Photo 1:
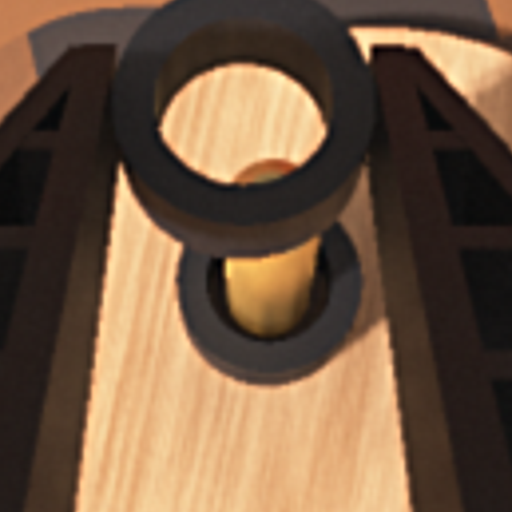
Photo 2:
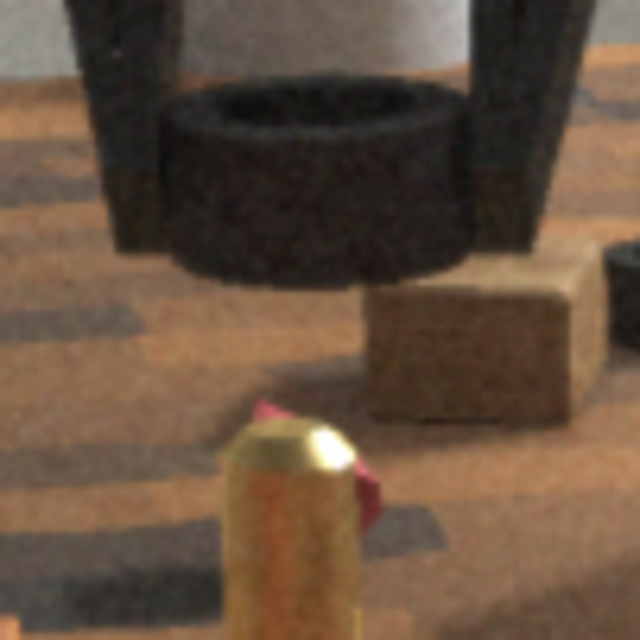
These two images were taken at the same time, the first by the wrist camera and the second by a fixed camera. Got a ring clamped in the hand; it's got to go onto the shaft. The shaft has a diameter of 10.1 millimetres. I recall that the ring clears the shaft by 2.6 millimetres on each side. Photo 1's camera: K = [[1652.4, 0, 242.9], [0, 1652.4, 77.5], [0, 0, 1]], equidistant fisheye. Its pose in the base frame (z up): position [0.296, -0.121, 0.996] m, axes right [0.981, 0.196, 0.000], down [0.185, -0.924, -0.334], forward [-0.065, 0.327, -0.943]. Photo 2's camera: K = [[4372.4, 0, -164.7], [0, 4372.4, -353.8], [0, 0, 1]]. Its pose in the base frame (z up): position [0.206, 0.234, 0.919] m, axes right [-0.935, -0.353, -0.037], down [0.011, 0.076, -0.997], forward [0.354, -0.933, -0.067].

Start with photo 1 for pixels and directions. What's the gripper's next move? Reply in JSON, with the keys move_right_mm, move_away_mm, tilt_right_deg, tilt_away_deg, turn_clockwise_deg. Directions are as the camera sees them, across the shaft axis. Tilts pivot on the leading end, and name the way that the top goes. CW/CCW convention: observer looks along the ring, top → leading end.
{"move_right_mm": 3.2, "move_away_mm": -1.8, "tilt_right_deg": 0, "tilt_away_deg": -2, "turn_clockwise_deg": 0}
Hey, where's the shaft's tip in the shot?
(274, 201)
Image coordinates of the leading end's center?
(242, 142)
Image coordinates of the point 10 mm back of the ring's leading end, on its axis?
(243, 103)
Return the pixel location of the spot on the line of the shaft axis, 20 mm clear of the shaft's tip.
(278, 141)
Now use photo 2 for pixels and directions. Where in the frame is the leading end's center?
(322, 253)
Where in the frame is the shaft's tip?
(286, 427)
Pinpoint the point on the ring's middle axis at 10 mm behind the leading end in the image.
(316, 120)
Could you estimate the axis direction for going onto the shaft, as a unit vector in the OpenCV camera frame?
[0.04, 1.00, 0.07]
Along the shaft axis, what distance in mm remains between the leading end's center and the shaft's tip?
13.6 mm
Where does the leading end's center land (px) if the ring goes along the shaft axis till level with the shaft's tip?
(327, 434)
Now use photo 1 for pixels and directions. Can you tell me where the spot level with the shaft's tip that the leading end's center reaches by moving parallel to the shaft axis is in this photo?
(242, 182)
